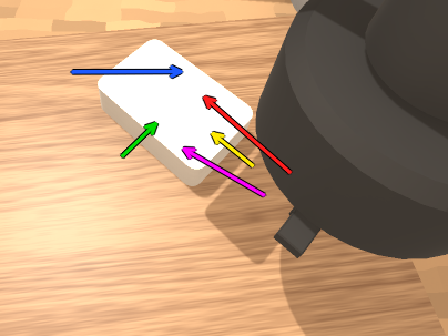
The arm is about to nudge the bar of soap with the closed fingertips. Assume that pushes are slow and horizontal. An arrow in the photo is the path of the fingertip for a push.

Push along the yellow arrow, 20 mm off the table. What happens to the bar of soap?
It slides along with almost no turn.
